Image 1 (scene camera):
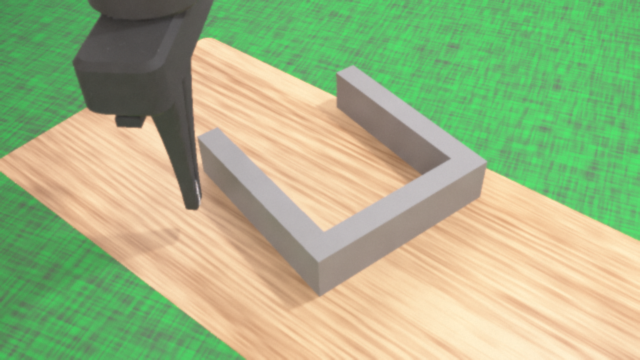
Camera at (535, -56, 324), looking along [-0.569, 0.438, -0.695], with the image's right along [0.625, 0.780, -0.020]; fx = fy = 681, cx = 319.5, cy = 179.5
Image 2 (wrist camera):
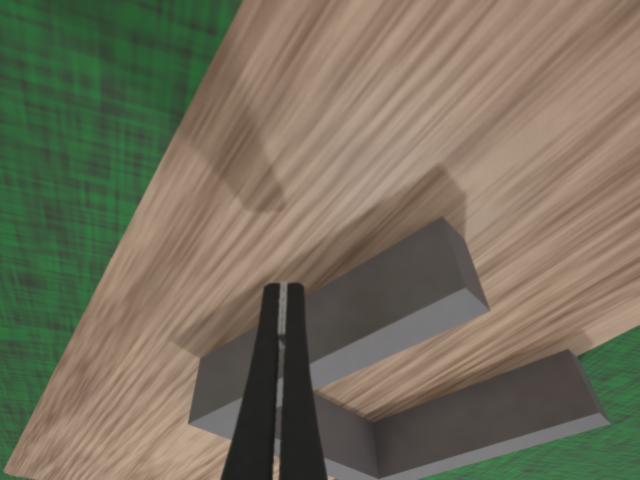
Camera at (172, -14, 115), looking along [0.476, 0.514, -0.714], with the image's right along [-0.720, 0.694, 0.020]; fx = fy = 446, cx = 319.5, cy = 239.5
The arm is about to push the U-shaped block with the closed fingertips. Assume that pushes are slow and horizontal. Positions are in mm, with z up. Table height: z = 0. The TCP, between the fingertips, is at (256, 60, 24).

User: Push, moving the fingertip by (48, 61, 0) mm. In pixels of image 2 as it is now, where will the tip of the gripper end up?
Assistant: (312, 399)

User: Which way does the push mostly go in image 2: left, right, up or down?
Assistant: down

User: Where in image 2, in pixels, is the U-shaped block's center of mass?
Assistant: (371, 401)

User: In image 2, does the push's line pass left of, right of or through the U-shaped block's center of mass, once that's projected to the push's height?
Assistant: Left of it

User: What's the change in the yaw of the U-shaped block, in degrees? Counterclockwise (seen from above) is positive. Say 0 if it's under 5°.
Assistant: 9

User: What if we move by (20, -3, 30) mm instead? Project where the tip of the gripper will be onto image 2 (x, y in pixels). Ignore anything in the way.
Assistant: (224, 394)

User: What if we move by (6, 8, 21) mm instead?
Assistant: (287, 363)

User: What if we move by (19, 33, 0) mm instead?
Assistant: (314, 350)

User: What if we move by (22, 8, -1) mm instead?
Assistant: (258, 324)

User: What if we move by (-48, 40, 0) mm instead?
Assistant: (482, 277)
